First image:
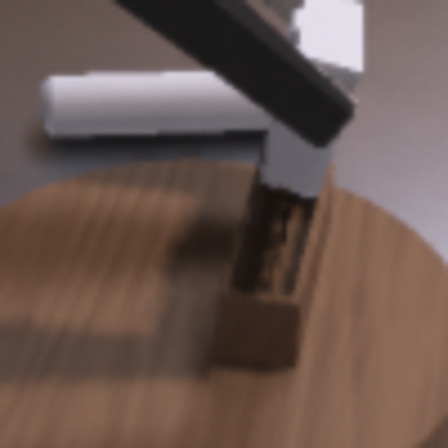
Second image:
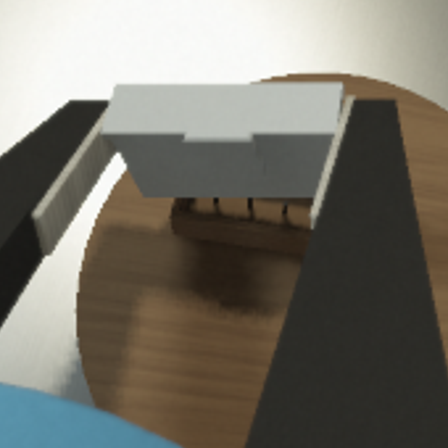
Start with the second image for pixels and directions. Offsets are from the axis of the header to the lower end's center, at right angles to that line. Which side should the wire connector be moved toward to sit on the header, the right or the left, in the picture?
right
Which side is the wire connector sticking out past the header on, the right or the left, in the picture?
left
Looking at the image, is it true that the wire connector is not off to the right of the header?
Yes
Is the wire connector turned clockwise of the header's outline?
No.
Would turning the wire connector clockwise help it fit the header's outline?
Yes.
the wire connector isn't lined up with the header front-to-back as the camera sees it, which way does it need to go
forward, toward the camera
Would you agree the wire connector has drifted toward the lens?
No
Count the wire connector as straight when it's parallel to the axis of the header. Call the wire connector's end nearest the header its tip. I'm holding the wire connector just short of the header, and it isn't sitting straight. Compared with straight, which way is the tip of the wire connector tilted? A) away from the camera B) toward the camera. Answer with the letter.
B
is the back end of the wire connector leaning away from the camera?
yes
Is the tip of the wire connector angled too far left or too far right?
Too far right
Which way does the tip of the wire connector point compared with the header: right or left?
Right
